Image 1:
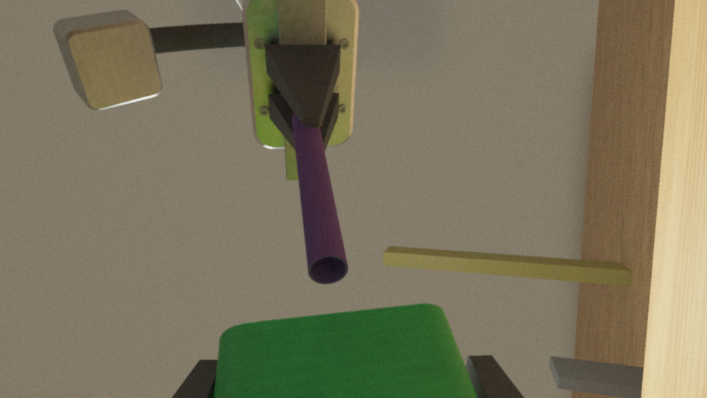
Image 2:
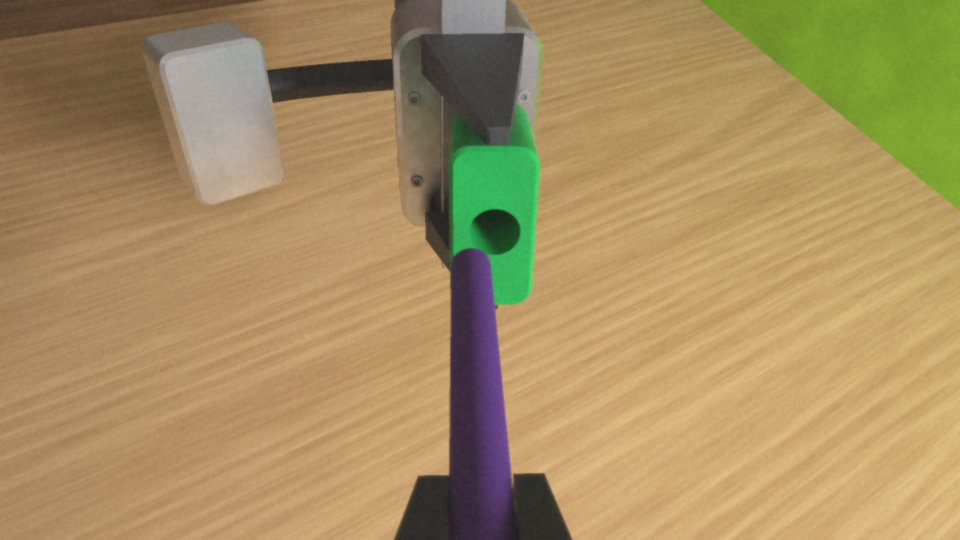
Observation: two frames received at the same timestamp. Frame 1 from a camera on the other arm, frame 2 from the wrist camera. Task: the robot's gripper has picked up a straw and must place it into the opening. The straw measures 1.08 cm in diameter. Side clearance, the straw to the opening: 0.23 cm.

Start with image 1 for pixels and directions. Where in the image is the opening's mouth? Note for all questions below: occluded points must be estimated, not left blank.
(334, 345)
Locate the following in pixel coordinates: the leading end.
(328, 270)
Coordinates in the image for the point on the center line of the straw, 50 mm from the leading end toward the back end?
(312, 169)
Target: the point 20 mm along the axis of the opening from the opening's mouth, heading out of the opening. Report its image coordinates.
(326, 283)
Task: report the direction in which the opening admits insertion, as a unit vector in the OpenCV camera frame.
[0.15, 0.60, -0.78]
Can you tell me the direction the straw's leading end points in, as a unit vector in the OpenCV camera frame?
[0.15, 0.59, -0.80]
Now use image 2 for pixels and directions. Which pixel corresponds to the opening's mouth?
(494, 232)
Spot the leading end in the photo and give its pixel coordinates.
(470, 265)
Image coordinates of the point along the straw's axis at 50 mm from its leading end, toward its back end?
(476, 390)
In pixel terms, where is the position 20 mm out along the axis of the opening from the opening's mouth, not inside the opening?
(497, 266)
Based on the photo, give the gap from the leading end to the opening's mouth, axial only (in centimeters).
1.8 cm
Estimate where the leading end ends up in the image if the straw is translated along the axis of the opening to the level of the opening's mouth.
(470, 233)
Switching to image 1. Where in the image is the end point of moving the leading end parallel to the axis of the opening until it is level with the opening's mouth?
(336, 326)
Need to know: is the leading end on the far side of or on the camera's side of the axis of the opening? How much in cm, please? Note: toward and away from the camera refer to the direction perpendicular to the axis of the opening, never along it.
camera's side, 0.7 cm
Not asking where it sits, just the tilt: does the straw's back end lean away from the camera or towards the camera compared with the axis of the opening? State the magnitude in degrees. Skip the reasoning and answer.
away, 1 degree
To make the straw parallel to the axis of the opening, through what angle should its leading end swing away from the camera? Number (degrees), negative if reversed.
1
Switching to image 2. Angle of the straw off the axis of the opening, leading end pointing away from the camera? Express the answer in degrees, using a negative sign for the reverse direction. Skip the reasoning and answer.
0
